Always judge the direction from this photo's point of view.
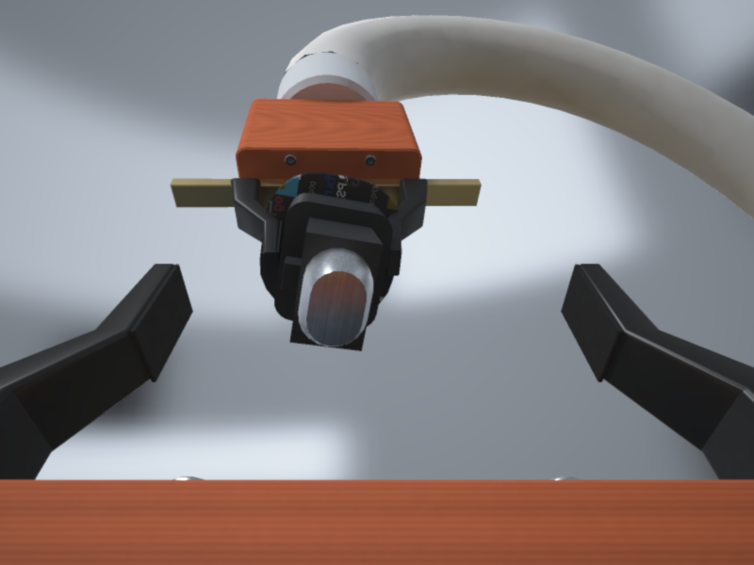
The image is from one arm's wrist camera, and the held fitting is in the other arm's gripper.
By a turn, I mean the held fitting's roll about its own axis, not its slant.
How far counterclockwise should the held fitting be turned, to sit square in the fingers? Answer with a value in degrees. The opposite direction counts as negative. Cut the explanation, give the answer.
10

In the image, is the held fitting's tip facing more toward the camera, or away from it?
toward
